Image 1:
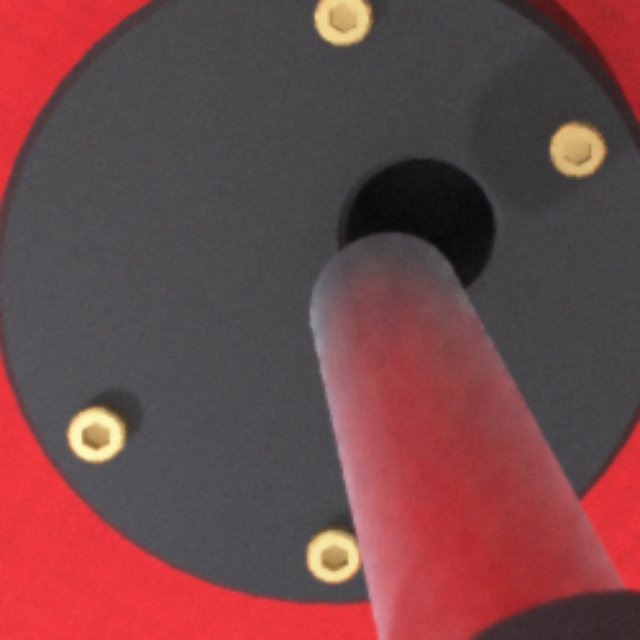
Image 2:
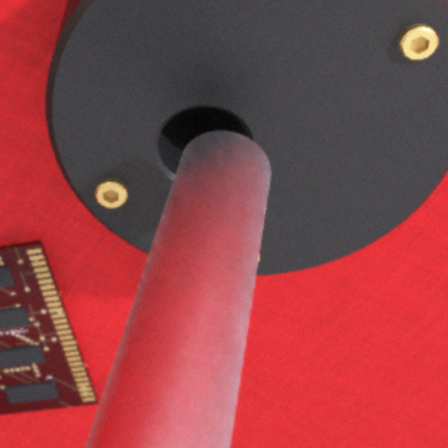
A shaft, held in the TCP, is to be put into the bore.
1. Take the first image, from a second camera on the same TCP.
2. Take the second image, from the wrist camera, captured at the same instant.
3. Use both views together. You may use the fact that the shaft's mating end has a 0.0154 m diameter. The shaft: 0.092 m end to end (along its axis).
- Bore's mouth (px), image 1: [421, 234]
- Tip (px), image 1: [385, 305]
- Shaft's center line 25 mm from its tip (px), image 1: [422, 404]
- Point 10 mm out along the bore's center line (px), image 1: [416, 262]
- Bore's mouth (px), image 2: [203, 148]
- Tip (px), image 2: [224, 169]
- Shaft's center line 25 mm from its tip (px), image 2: [202, 264]
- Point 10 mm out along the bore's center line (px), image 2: [205, 179]
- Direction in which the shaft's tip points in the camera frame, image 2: [0.27, -0.47, 0.84]
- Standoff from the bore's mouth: 12.5 mm
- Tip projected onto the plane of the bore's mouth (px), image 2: [220, 131]
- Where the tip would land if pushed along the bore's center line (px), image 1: [393, 266]
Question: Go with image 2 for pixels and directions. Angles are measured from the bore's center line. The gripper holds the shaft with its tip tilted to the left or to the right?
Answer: The tip is tilted to the right.
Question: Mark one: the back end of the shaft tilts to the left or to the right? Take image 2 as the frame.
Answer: left
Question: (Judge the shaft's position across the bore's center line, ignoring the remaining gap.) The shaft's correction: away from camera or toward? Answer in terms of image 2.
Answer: Away from the camera.
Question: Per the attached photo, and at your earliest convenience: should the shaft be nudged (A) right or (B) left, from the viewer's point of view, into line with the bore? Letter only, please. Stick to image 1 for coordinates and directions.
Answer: A
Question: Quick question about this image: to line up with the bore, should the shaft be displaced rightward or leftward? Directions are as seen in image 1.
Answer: It should be displaced rightward.
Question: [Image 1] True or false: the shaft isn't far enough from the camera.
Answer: False
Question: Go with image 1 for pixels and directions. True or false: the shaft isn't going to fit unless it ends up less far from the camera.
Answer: True
